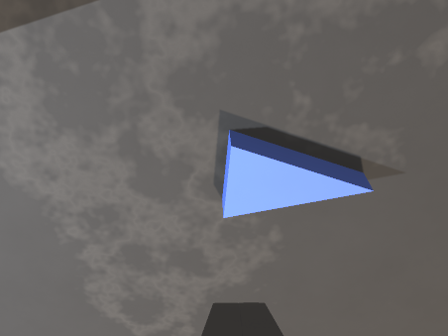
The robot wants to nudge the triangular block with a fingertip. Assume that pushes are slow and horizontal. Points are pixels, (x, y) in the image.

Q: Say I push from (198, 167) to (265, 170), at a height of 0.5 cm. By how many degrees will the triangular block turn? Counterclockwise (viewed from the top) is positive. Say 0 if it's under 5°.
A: 0
